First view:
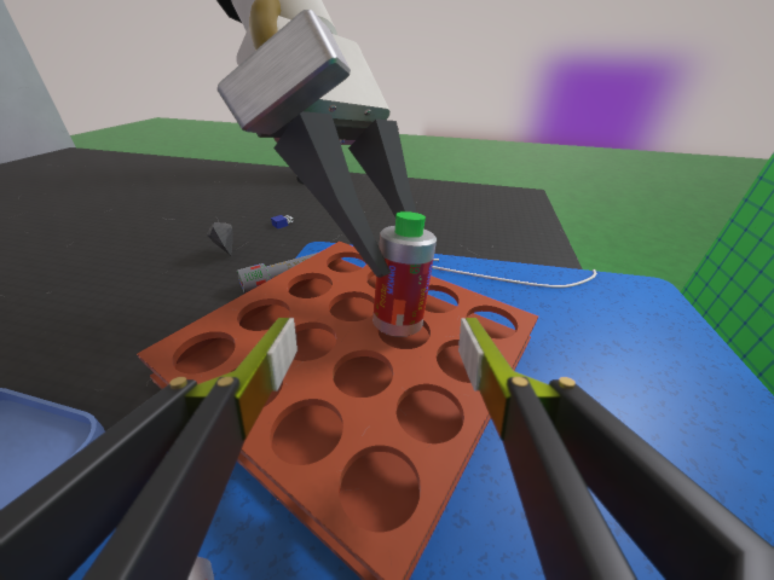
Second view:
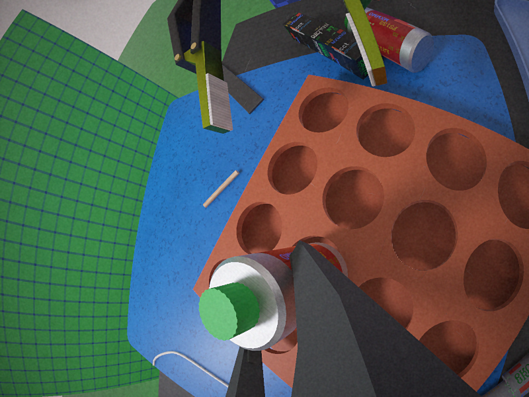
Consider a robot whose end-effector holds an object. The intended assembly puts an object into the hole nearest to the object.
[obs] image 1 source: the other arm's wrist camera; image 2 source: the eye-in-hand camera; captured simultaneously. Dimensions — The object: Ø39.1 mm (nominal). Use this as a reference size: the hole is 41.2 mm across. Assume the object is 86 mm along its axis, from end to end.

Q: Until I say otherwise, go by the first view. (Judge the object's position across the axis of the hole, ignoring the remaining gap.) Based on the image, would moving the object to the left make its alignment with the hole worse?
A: Yes
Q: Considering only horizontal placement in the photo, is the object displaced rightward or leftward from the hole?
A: It's displaced leftward.
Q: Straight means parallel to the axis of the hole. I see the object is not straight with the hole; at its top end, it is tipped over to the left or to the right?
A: It is tipped to the right.
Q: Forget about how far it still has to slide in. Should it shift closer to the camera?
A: Yes
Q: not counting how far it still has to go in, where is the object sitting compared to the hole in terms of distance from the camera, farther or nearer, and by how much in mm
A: farther, 3.6 mm
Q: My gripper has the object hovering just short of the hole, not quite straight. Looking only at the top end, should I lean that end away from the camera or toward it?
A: Toward the camera.
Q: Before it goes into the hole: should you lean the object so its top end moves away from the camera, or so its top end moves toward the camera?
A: toward
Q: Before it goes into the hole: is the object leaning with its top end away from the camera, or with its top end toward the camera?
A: away
